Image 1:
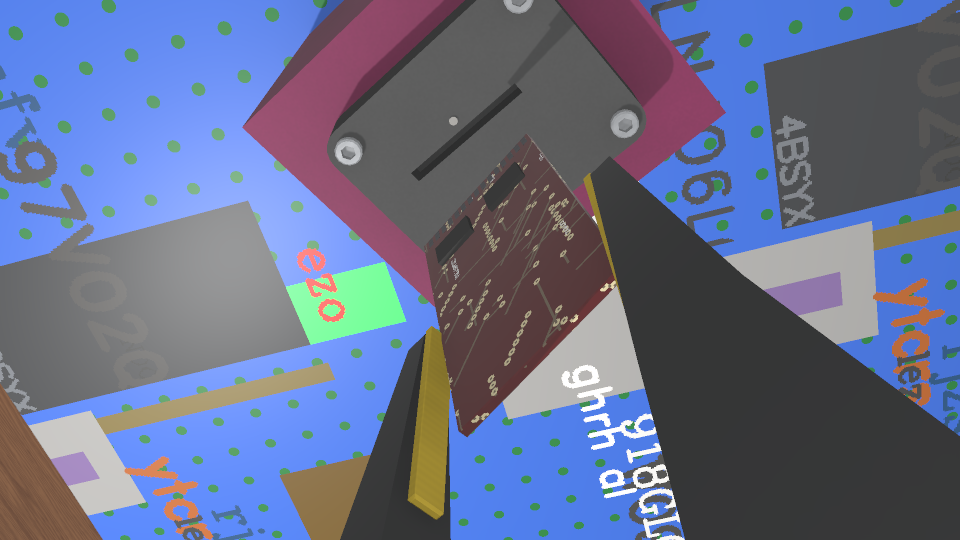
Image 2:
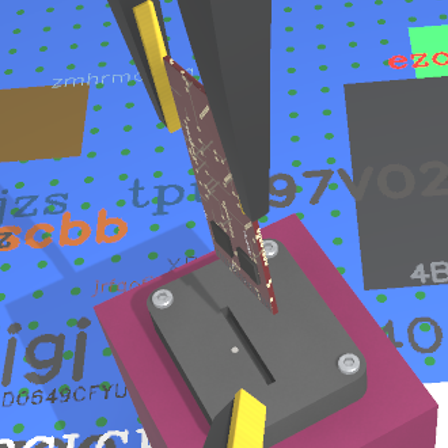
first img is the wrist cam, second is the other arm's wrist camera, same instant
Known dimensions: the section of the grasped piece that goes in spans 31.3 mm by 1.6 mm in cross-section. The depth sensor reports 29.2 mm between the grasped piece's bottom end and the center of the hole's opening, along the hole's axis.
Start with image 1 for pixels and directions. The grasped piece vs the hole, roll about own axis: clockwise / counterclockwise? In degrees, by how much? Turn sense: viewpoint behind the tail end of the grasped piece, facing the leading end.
6 degrees counterclockwise

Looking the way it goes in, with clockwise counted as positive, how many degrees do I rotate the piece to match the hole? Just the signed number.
+6

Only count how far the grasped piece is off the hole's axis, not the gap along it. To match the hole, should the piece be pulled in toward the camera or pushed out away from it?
Pulled in

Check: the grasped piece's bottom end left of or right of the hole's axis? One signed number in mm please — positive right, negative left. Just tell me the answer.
2.0

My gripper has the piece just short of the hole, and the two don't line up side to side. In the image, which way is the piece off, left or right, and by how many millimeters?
Right, 2.0 mm

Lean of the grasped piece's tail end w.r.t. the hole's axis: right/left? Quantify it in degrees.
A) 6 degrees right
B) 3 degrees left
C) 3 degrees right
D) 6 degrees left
A

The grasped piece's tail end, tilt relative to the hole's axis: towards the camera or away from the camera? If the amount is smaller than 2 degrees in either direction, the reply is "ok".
towards

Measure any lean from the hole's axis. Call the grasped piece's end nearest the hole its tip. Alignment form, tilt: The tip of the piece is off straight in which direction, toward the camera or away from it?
The tip is off straight by 5° away from the camera.
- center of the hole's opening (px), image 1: (465, 133)
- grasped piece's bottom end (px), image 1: (477, 193)
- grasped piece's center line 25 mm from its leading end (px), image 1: (494, 236)
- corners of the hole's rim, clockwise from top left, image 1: (411, 173), (514, 83), (522, 92), (419, 181)
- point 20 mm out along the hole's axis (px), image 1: (466, 164)
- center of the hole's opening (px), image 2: (247, 344)
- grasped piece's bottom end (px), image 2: (246, 283)
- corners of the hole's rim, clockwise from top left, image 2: (219, 309), (227, 305), (275, 381), (267, 385)
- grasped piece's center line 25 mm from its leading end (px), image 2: (230, 218)
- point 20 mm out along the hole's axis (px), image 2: (239, 306)
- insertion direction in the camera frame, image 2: [0.05, 0.60, 0.80]
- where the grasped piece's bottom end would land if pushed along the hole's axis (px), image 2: (257, 339)
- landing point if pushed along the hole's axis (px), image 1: (474, 144)

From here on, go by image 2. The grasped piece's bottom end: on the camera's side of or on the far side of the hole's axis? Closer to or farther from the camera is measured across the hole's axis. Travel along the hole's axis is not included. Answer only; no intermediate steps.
far side

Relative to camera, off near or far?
Far
